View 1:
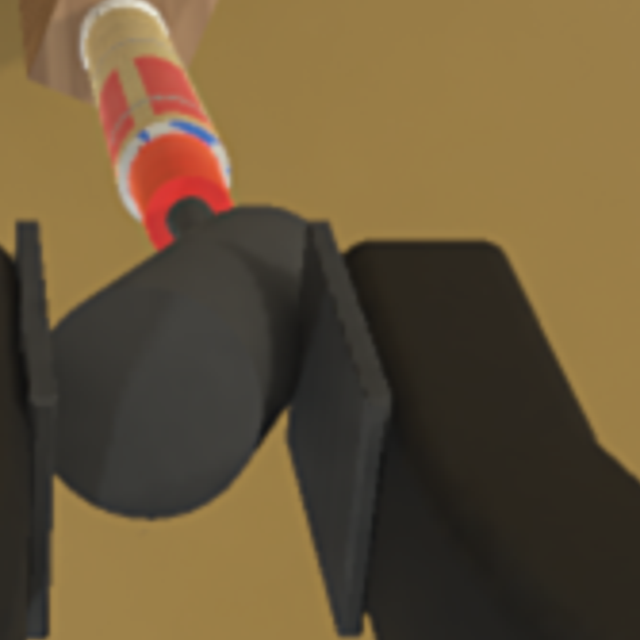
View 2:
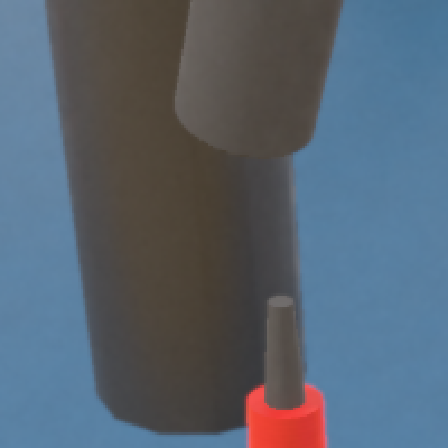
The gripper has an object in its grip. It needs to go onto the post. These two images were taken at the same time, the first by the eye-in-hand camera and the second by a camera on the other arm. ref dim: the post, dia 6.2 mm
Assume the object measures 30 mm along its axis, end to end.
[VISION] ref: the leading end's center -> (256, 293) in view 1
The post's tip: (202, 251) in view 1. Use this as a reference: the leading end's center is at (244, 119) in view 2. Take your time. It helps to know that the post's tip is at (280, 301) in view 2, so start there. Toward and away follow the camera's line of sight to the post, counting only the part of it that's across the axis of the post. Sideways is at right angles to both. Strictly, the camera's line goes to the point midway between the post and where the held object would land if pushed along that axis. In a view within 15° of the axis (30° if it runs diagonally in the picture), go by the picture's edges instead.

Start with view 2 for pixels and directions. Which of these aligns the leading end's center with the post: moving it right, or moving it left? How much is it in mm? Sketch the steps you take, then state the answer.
Leading end at (244, 119), post at (280, 301)
Gap along the axis ≈ 14.0 mm
Pushed straight on, it lands at (254, 306)
Its miss has a component of 26.5 px left
Scale that way ≈ 14.0 px/mm
Offset = 26.5 / 14.0 = 1.9 mm
=> right, 1.9 mm
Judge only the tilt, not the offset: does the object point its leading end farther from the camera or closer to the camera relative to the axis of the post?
farther
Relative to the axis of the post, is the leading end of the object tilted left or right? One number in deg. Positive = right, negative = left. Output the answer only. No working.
-12
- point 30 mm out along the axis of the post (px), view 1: (261, 410)
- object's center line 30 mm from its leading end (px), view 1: (145, 402)
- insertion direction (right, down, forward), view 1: [-0.02, -0.32, 0.95]
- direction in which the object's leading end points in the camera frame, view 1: [0.25, -0.21, 0.95]
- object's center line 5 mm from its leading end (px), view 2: (256, 55)
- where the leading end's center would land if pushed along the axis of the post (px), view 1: (229, 231)
